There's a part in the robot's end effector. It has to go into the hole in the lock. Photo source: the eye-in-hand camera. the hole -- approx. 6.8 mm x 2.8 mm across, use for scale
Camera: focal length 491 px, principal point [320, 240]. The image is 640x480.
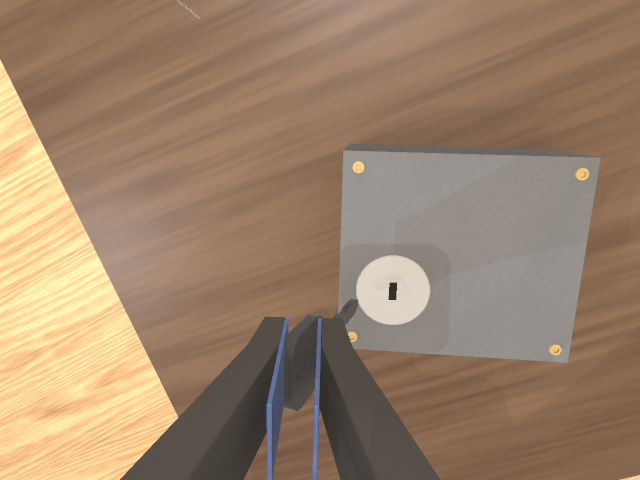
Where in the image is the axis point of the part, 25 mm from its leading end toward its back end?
[329, 331]

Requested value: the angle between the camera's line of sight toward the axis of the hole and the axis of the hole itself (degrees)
20.2

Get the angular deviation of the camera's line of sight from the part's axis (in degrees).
28.5

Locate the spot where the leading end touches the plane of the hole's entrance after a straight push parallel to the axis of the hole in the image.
[356, 291]

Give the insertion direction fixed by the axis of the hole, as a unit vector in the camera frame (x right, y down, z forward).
[0.10, -0.24, 0.96]

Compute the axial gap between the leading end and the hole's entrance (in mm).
9.9

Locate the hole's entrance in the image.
[392, 291]

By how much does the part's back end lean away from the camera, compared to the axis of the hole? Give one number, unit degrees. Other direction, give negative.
+0.6

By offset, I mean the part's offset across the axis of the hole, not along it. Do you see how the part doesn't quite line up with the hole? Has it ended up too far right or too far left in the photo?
It's ended up too far left.

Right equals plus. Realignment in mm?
13.3 mm

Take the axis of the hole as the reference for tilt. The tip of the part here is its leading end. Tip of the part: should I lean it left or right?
Left.

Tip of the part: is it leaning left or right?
Right.

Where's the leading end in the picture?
[355, 301]
